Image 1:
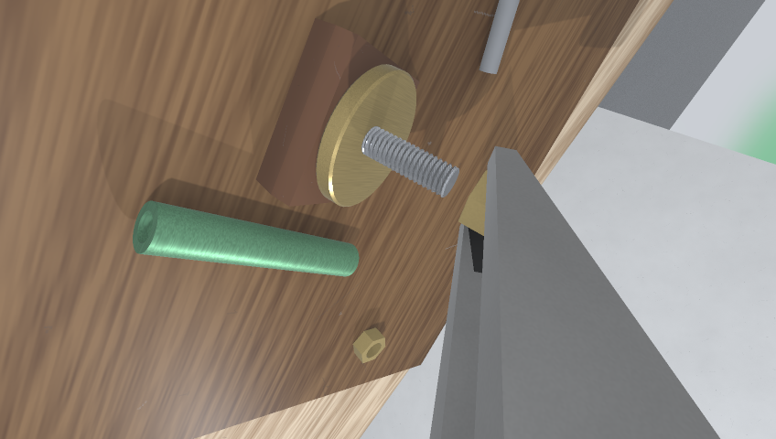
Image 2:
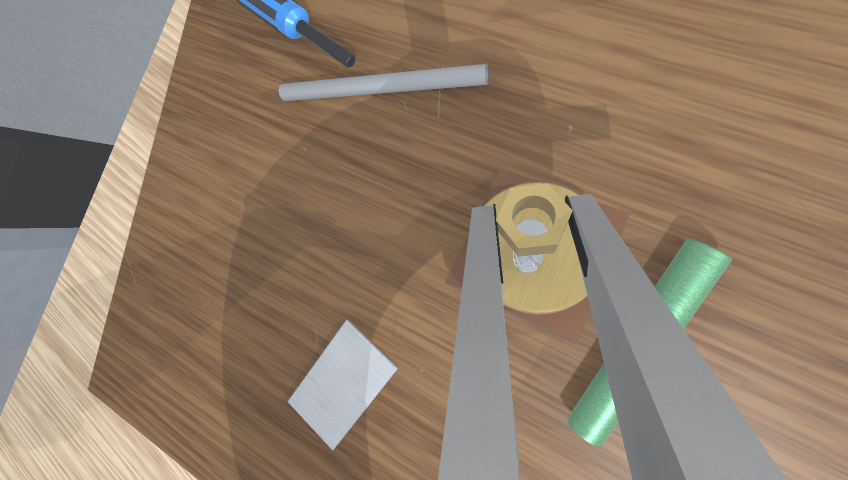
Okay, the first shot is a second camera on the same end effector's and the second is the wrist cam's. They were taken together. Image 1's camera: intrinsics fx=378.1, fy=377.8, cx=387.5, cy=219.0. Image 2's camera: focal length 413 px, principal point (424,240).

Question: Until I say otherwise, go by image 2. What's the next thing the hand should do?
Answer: It's lined up and straight, so push it straight on.
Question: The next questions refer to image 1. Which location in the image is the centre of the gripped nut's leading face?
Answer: (474,195)
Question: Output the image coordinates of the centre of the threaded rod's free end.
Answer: (451,183)
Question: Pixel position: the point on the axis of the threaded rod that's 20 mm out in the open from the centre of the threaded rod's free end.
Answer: (503,211)
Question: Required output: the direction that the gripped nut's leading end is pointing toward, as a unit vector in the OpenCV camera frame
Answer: [-0.82, -0.49, 0.30]
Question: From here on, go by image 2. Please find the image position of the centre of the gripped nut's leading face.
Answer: (532,226)
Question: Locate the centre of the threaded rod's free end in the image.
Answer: (530,234)
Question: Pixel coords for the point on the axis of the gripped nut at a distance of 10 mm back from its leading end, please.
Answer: (533,215)
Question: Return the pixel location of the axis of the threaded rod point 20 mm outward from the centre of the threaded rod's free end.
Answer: (533,214)
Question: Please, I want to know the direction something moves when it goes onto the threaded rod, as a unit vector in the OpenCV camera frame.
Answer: [0.20, 0.28, 0.94]
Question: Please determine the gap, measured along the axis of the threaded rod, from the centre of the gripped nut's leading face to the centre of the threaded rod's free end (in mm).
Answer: 9
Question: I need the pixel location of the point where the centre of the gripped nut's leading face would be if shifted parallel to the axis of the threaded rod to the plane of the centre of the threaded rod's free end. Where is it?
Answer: (530,234)
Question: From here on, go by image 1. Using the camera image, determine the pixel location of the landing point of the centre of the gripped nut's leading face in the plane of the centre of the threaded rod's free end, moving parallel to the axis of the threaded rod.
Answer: (451,183)
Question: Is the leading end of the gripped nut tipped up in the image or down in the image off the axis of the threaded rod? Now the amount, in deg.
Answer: 0 deg
